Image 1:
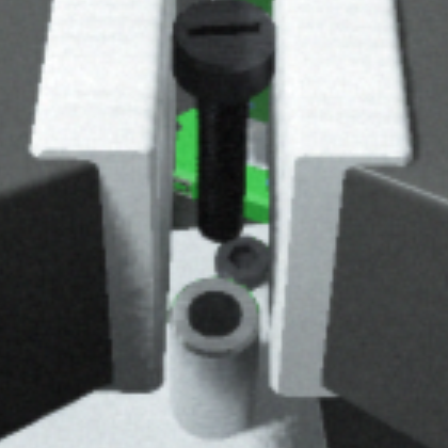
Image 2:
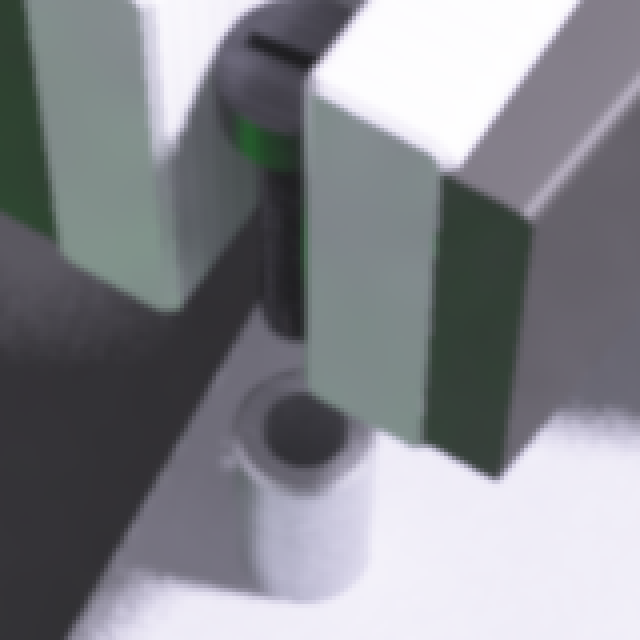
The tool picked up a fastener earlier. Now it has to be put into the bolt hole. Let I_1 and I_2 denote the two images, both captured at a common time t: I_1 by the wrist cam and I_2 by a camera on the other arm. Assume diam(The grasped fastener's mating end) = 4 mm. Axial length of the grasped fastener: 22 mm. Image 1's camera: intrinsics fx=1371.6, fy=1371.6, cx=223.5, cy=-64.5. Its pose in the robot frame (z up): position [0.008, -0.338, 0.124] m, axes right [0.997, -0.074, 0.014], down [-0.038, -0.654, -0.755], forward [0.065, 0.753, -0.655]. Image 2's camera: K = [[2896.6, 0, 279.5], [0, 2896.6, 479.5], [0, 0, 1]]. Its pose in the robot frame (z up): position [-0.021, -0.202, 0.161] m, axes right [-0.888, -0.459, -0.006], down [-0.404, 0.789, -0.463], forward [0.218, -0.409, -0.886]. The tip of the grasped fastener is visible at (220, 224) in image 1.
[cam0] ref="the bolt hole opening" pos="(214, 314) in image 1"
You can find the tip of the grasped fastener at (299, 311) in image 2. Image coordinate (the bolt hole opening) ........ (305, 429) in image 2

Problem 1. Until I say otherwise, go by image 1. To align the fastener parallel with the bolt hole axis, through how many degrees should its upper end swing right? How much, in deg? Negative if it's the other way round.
0

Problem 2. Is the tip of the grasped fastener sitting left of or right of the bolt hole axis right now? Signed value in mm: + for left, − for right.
0

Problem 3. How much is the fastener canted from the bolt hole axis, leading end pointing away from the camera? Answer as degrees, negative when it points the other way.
0

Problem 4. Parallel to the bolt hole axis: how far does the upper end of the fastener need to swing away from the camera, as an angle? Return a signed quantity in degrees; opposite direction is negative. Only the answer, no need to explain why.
0
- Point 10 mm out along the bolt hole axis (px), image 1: (215, 243)
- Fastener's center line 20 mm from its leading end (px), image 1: (223, 50)
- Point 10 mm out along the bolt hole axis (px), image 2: (305, 337)
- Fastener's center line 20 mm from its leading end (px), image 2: (298, 85)
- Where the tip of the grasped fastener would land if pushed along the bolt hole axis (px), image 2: (299, 427)
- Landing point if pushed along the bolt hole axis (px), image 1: (218, 313)
